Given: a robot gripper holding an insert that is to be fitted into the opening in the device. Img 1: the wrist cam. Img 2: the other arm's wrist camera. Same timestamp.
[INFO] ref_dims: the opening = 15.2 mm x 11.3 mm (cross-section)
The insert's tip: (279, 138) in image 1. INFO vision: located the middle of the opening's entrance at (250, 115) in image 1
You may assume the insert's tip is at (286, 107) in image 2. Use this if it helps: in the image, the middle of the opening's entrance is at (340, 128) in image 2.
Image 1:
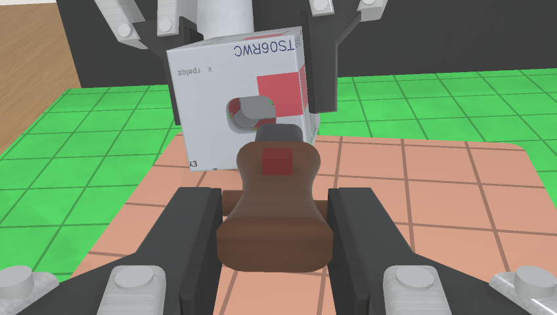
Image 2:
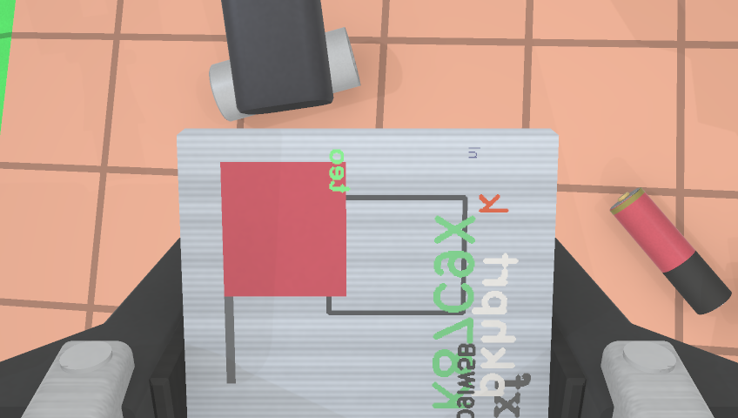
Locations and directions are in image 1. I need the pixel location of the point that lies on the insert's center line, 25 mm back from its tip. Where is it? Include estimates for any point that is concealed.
(278, 171)

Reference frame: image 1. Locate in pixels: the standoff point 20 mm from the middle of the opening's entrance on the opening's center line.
(235, 133)

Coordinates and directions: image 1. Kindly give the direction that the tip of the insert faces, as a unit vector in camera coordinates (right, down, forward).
[0.02, -0.35, 0.94]

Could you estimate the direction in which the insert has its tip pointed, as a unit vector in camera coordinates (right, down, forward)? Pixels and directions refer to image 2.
[0.13, 0.99, 0.07]

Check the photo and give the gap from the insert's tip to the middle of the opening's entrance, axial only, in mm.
3.0

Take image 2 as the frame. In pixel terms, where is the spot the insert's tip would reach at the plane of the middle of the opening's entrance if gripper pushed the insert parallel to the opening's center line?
(287, 128)

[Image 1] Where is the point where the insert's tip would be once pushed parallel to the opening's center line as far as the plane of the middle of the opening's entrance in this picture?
(280, 136)

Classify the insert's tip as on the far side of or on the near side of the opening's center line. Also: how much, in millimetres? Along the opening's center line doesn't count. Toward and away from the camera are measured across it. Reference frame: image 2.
8.0 mm to the far side

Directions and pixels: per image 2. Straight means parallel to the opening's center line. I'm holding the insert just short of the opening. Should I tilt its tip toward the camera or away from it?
Away from the camera.

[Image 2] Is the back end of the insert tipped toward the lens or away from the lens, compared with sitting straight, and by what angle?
Away from the lens, 3.6°

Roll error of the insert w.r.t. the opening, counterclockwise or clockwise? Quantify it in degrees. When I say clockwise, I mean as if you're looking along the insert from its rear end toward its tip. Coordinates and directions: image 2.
7.9 degrees clockwise

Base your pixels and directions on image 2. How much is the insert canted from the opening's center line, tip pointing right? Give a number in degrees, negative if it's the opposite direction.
7.2

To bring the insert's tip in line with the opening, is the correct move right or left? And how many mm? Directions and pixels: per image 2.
7.6 mm right

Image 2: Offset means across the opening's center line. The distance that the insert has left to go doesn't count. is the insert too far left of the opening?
yes

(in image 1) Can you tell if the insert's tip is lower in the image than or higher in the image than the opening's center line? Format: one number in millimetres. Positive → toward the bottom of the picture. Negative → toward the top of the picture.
6.2

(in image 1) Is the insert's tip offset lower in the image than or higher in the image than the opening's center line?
Lower
